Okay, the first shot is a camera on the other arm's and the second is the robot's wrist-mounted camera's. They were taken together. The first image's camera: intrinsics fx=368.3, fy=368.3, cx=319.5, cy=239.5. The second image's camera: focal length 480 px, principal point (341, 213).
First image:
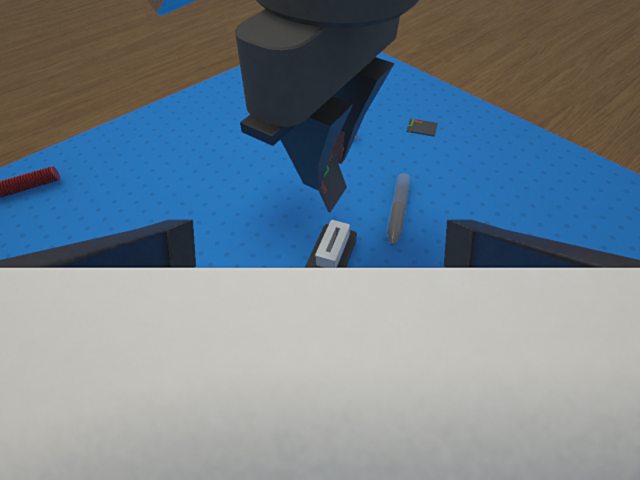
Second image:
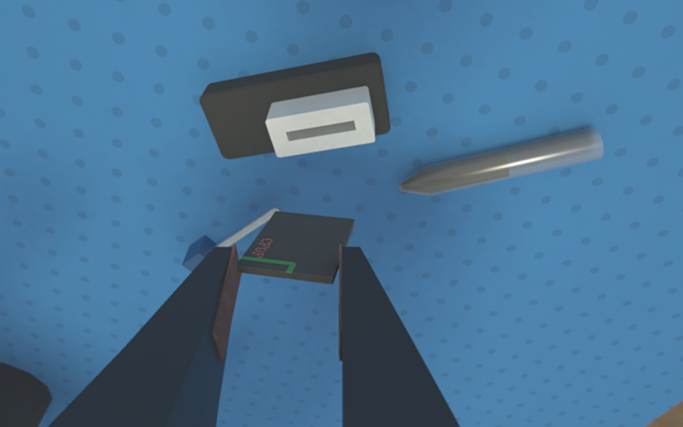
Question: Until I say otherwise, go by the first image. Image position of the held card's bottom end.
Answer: (337, 199)
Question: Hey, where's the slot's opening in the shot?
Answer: (333, 239)
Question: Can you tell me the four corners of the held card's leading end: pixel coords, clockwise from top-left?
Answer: (344, 186), (347, 187), (330, 212), (328, 212)
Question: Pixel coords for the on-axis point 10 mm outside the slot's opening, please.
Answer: (333, 231)
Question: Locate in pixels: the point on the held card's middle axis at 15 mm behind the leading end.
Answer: (331, 184)
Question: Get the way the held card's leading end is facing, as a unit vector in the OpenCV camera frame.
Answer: [0.30, 0.57, 0.77]
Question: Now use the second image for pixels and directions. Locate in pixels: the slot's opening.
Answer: (320, 131)
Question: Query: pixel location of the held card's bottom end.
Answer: (314, 217)
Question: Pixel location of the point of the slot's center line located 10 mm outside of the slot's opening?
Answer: (318, 144)
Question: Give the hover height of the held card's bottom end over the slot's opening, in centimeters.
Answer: 4.7
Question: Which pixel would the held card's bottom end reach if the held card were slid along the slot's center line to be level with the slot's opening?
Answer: (324, 138)
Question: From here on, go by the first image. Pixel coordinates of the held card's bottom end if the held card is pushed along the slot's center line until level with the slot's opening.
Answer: (337, 240)
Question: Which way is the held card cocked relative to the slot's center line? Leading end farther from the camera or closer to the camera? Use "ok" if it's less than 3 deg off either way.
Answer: ok
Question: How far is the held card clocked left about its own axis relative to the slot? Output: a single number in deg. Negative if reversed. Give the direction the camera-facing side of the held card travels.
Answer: +12
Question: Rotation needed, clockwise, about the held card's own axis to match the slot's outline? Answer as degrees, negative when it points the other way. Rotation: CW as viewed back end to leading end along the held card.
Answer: -12
